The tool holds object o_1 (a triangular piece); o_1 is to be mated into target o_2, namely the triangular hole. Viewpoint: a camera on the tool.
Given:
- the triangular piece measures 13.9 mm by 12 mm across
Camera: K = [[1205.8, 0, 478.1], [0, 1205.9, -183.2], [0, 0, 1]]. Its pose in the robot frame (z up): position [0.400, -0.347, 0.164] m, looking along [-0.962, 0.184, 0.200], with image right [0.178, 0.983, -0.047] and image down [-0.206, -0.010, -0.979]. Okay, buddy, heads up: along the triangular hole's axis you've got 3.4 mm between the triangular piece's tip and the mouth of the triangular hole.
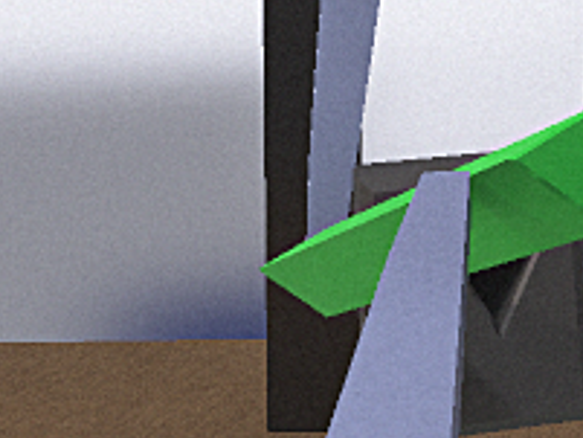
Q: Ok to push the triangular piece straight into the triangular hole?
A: Not yet. Swing the triangular piece's rear end 19 deg left and 17 deg down in the image, pivoting on its tip. Roll it 22 deg clockwise, as seen from its rear end. Shift the triangular piece 33 mm right and 1 mm down in the image. Then slide it straight in.
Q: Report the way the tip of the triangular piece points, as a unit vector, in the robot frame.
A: [-0.91, -0.33, -0.25]
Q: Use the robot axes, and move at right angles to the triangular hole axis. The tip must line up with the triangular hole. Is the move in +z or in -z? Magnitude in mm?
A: -z, 3 mm
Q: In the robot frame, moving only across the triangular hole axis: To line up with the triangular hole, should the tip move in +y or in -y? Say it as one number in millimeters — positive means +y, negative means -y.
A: 32
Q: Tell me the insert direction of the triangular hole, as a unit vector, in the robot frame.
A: [-1.00, 0.02, 0.04]
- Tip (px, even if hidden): [303, 271]
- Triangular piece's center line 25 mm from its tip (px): [364, 246]
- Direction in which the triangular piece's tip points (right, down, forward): [-0.47, 0.43, 0.77]
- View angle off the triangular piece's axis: 22 deg
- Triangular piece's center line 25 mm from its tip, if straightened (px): [307, 306]
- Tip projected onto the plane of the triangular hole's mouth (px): [303, 267]
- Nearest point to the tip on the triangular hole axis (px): [500, 273]
